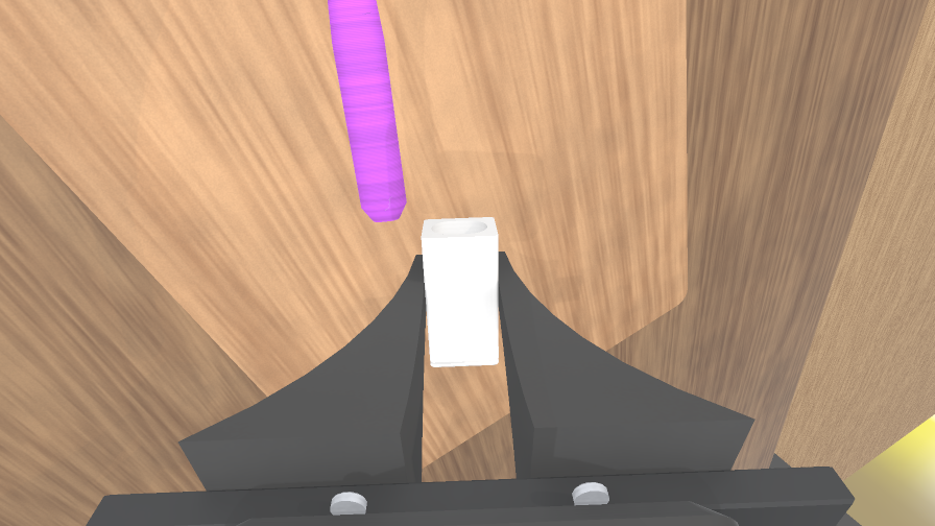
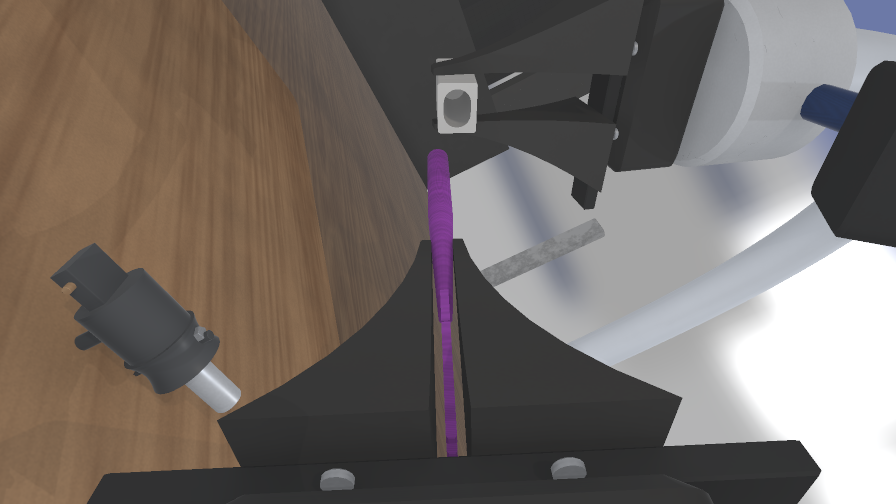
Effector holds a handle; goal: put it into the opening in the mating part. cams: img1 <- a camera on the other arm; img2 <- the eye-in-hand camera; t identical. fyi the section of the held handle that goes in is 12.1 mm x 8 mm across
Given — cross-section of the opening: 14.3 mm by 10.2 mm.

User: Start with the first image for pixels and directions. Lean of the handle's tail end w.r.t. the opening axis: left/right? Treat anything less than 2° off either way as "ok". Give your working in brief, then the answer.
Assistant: Leading end at (386, 218)
30 mm back along its center line: (367, 101)
If it were straight, that would be at (374, 101)
The difference has a component of 6.4 px left
At about 4.14 px/mm, that's 6.4 / 4.14 = 1.5 mm
Its tail end leans asin(1.5 / 30) = 3° that way, so its leading end points right
Answer: Left

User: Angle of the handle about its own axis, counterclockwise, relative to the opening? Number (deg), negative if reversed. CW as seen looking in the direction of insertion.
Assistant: +2

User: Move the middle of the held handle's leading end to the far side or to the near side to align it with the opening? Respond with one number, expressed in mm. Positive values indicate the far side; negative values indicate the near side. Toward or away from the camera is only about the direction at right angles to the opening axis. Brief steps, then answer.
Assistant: The first image: leading end at (386, 218), opening at (459, 227)
The second image: leading end at (437, 158), opening at (457, 108)
Let g be the gap along the axis, d the offset away from the first image's camera, and s the offset to the right in the first image
s ≈ -18.9 mm
In the first image it looks 3.0 mm out along the axis: 0.94 g + 0.33 d + 0.03 s = 3.0
In the second image it looks -10.9 mm across the axis (right is positive): -1.0 d + 0.1 s = -10.9
Solving: g = 0.6 mm, d = 9.0 mm
Answer: -9.0
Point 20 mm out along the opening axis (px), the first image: (456, 147)
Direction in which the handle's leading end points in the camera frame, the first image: [0.08, 0.91, 0.41]
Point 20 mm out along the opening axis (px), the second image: (460, 128)
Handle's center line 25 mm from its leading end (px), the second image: (439, 191)
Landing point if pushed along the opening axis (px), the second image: (437, 158)
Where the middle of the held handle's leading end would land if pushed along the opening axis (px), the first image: (386, 220)

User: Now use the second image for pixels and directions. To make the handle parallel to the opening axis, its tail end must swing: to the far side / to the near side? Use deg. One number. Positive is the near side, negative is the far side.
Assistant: +3

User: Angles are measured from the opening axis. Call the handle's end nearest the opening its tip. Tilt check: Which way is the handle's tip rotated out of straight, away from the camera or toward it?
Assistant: The tip is rotated 3° toward the camera.
